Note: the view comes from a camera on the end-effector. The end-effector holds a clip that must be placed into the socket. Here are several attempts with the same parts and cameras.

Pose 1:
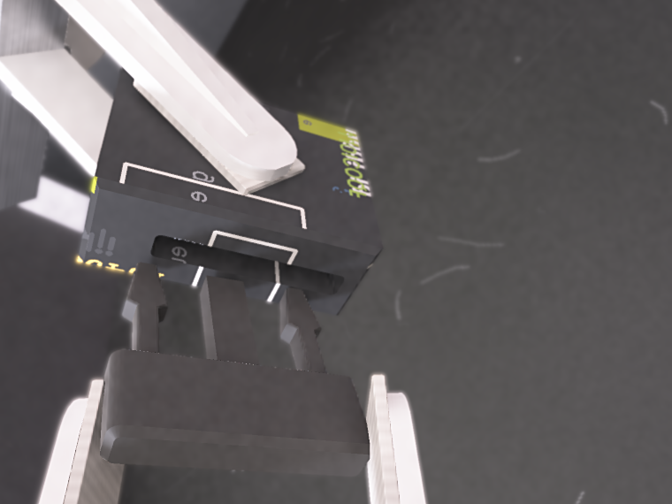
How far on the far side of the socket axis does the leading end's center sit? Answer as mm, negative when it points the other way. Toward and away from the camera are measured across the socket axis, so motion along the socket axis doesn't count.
3
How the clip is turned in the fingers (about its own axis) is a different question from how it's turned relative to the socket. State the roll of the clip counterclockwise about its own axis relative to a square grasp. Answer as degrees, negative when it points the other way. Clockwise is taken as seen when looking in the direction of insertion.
-23
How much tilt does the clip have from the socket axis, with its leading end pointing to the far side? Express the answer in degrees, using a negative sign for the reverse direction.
7
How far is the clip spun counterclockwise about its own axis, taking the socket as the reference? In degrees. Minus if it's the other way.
-1
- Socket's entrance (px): (250, 266)
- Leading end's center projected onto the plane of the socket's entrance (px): (221, 279)
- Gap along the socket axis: 2 mm

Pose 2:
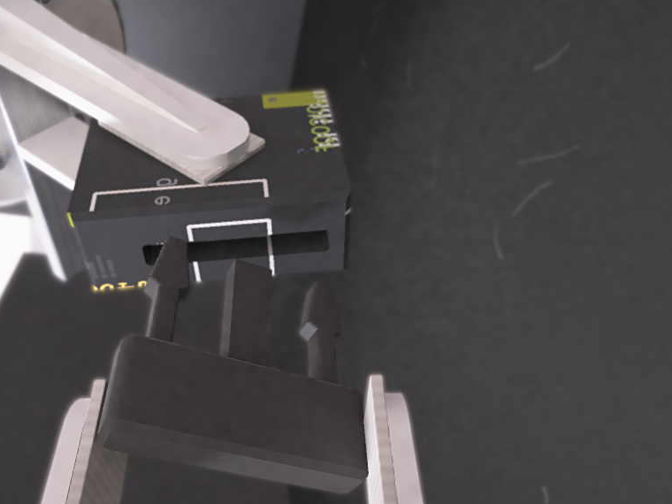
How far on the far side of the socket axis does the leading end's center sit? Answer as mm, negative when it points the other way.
-2
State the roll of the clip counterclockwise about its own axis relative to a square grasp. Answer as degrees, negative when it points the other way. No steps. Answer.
-26
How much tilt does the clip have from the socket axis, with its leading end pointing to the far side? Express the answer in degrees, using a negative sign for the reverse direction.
-4
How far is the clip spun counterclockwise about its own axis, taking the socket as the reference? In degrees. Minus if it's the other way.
-26
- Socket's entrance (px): (237, 248)
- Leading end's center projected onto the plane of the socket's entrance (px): (247, 237)
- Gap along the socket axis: 8 mm

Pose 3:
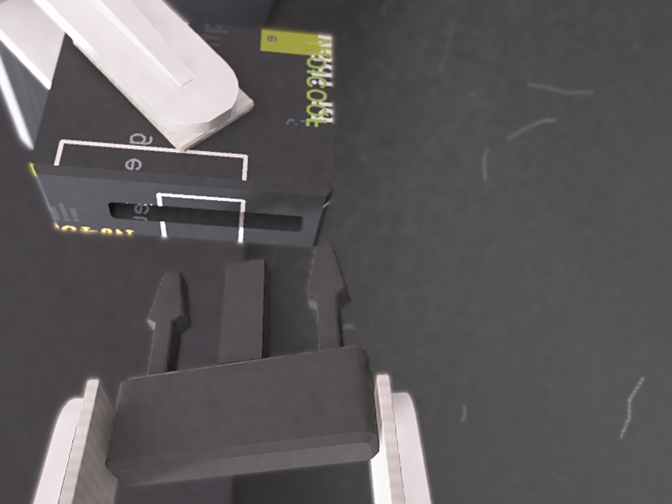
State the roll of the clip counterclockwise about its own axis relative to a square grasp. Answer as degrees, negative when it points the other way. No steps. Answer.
13
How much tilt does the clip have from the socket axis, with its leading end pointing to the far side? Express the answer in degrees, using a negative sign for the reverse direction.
13
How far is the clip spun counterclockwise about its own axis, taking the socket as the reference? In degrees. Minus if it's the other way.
20
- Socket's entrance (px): (207, 217)
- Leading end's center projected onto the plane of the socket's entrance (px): (251, 220)
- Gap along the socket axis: 9 mm

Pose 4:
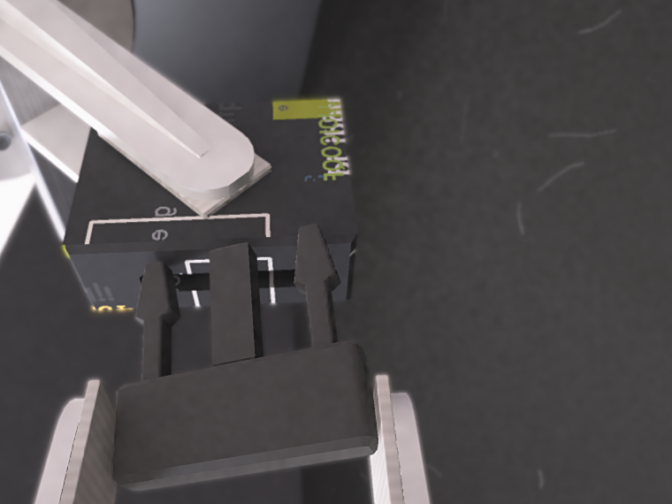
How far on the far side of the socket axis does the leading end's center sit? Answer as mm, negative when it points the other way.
-10
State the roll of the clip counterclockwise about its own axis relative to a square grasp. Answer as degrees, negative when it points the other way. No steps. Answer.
15
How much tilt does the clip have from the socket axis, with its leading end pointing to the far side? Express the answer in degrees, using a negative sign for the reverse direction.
-7
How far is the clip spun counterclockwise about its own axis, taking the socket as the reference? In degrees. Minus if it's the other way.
16
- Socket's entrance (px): (237, 280)
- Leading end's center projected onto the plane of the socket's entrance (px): (233, 244)
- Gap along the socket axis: 1 mm

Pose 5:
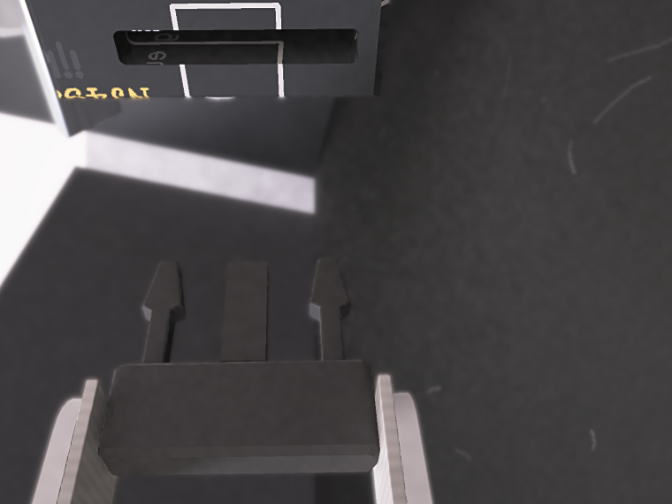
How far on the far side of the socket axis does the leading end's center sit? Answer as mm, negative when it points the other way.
33
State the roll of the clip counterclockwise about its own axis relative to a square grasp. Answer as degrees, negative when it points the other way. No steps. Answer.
0
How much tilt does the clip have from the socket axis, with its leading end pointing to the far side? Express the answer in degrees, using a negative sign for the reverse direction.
0
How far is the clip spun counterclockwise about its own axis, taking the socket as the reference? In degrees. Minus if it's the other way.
0
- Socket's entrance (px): (236, 47)
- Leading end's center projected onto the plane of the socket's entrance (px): (253, 222)
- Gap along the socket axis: 11 mm

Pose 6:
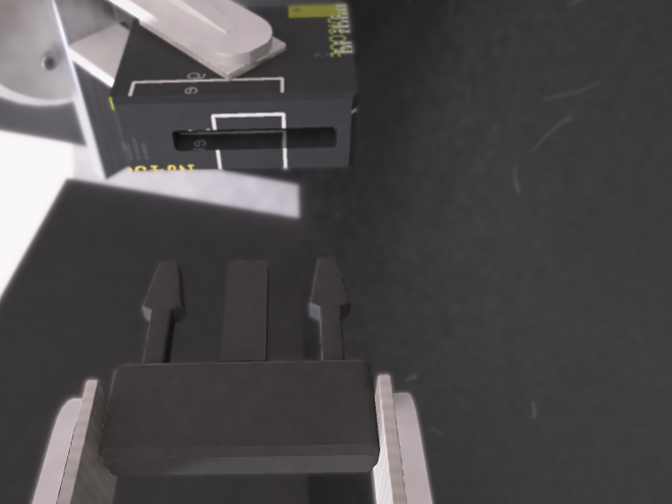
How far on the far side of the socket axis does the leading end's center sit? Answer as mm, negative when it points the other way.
0
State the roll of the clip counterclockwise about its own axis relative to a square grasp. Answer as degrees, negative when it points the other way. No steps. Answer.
0
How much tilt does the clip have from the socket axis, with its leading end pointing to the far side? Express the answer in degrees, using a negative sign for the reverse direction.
0
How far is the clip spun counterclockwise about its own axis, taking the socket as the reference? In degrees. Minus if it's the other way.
0
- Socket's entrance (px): (255, 139)
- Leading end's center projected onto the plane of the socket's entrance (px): (255, 139)
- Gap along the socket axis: 35 mm

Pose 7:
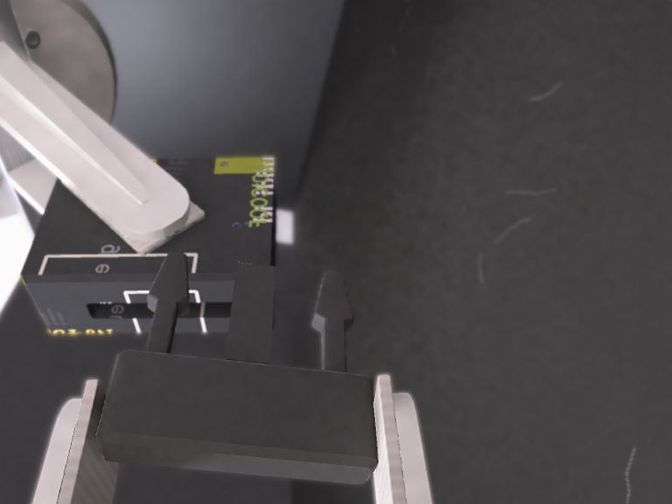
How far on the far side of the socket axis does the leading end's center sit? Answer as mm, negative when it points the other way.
-23
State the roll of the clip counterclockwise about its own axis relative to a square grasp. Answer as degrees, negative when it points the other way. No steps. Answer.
-10
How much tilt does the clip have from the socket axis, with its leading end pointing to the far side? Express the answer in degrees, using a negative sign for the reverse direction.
1
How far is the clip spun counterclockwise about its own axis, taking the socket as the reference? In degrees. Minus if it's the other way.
-10
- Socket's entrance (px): (170, 310)
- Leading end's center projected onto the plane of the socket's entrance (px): (257, 238)
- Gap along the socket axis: 8 mm

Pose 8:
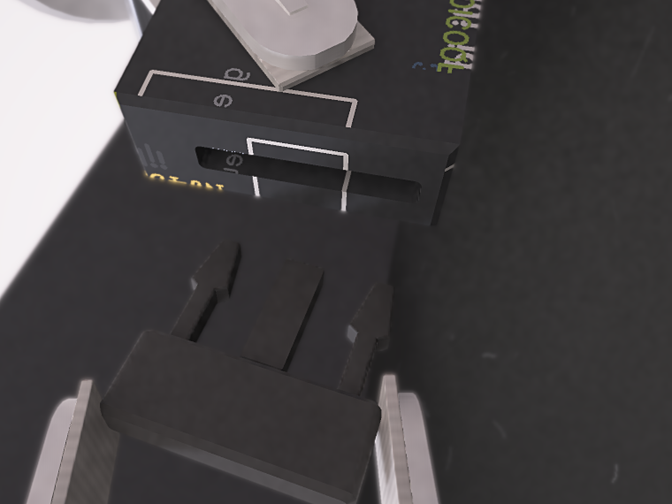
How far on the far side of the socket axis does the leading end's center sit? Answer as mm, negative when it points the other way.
15
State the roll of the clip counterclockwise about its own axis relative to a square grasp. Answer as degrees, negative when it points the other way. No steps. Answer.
-1
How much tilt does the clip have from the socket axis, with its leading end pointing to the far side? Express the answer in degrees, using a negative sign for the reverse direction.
7
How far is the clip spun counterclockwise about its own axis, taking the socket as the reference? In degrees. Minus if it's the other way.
0
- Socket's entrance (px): (305, 174)
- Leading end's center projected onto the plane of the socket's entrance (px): (315, 235)
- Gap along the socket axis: 7 mm
